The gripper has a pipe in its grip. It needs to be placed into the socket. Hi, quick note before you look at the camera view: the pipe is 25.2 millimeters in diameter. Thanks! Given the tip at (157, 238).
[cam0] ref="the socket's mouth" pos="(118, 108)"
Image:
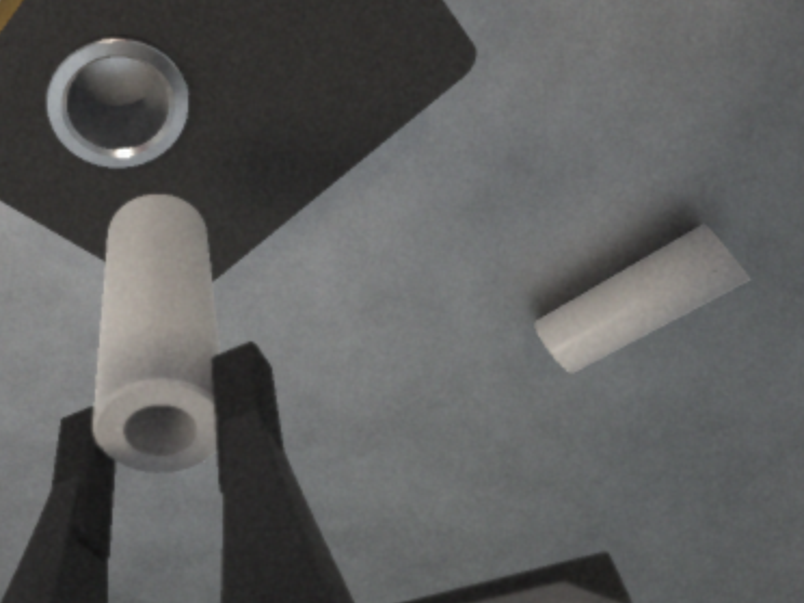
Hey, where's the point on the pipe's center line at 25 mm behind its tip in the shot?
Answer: (158, 297)

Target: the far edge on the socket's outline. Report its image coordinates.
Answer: (122, 152)

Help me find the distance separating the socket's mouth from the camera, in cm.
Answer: 21.4 cm

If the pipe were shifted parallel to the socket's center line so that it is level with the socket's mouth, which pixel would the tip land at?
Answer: (149, 152)

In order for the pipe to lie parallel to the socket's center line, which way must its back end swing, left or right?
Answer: Right

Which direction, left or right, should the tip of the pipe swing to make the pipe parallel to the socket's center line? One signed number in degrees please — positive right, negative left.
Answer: -3

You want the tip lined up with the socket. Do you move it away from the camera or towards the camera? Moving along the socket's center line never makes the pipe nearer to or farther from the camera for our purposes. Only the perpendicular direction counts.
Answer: Towards

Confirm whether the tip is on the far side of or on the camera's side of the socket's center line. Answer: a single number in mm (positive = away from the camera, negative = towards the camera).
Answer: 15

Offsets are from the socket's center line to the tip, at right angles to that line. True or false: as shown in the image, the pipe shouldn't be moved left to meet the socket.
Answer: False

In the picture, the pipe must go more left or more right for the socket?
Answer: More left

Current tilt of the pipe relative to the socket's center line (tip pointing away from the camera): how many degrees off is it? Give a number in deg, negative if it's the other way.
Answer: 9
